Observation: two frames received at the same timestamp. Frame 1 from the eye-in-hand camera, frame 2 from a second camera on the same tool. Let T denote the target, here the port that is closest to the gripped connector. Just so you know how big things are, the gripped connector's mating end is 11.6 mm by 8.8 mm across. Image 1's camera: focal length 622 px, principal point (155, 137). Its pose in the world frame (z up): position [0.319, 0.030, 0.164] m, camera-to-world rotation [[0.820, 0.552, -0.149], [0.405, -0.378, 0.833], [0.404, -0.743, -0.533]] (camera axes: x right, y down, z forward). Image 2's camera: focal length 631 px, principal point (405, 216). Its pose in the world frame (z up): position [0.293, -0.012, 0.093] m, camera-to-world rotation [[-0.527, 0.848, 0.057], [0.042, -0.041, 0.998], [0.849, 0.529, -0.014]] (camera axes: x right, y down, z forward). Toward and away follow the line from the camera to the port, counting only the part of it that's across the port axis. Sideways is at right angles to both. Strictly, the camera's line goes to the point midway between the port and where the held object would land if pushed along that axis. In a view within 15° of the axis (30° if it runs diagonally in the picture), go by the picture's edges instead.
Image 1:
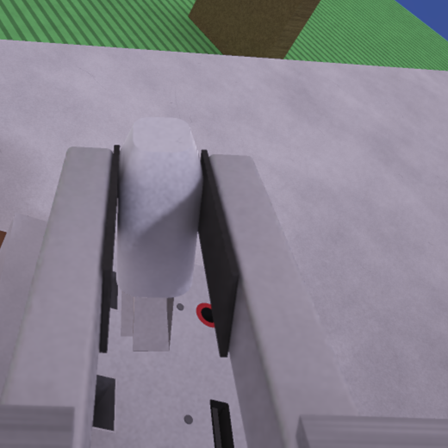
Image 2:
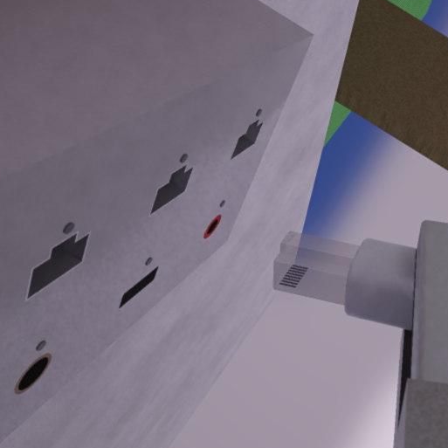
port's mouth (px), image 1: (99, 400)
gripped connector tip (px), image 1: (150, 326)
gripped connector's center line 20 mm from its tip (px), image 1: (155, 246)
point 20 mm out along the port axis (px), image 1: (136, 347)
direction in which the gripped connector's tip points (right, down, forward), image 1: [-0.05, 0.85, 0.53]
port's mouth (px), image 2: (172, 190)
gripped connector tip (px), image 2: (283, 259)
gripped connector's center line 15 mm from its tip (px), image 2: (355, 275)
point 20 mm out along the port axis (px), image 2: (255, 242)
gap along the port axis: 27 mm
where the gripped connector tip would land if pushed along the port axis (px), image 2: (172, 189)
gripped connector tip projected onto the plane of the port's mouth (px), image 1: (99, 400)
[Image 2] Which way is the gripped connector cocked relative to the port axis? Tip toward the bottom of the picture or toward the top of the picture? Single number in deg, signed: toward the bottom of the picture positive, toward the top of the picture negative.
19
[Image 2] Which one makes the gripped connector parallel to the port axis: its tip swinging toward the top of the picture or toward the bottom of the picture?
up
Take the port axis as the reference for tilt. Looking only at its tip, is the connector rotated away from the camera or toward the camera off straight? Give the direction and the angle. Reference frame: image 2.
Away from the camera, 11°
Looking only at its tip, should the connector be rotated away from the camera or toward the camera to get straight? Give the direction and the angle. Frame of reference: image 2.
Toward the camera, 11°
